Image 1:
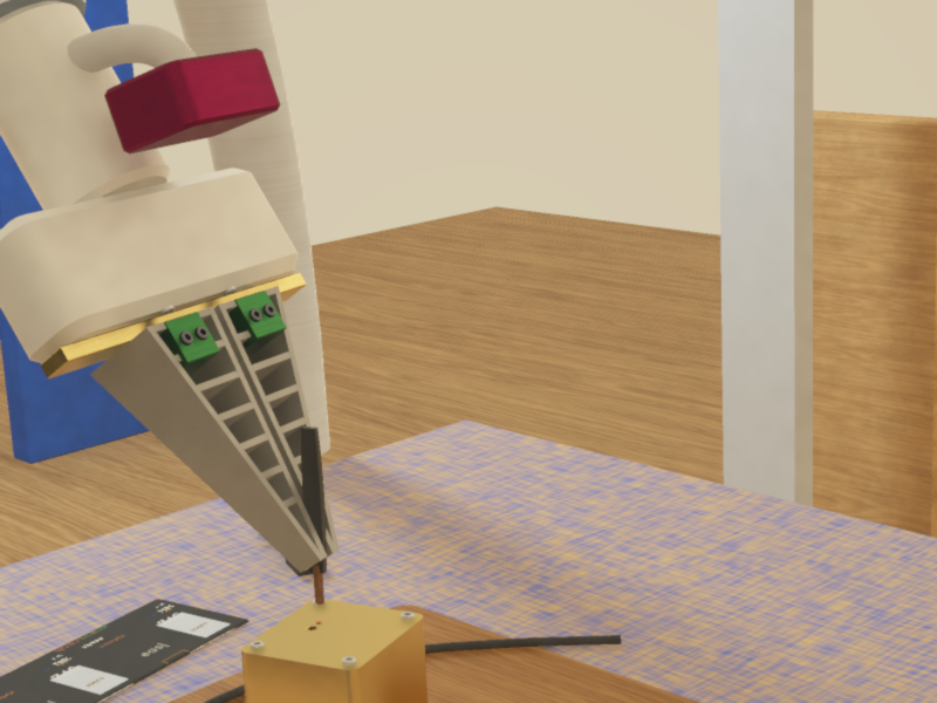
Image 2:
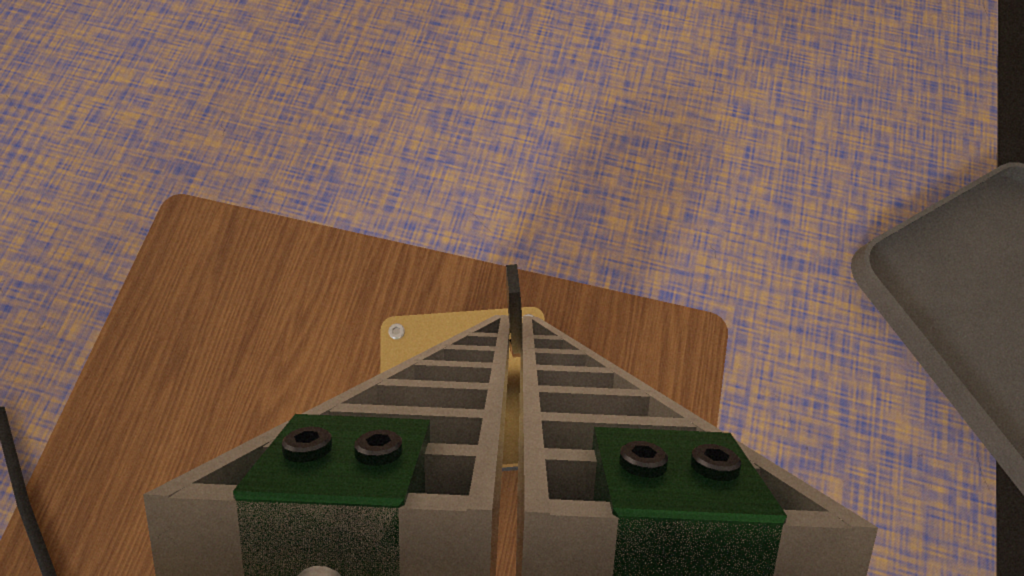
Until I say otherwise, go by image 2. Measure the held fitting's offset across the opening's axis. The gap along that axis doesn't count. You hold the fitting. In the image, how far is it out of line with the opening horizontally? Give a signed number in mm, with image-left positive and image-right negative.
-16.1 mm
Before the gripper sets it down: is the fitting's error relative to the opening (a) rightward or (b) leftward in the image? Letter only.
a
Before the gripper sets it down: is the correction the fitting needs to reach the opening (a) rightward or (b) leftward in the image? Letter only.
b
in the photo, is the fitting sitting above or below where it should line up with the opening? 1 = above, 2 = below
1
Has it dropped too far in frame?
No
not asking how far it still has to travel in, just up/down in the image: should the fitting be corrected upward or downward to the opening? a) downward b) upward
a
